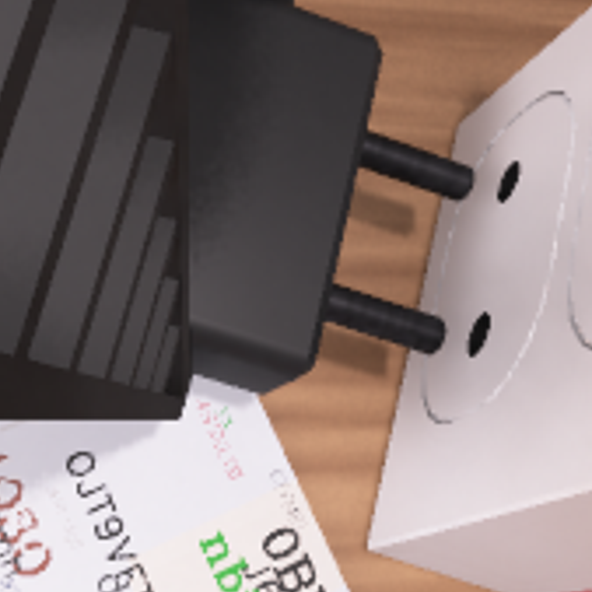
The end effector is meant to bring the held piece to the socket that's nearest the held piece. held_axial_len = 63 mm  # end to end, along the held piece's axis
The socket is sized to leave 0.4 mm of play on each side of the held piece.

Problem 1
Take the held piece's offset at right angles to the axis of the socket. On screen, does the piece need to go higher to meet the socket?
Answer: Yes
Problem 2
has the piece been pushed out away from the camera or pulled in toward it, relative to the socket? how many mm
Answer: pushed out away from the camera, 5 mm
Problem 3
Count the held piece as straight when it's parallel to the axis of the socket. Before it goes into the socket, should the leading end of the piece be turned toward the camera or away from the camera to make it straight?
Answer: toward
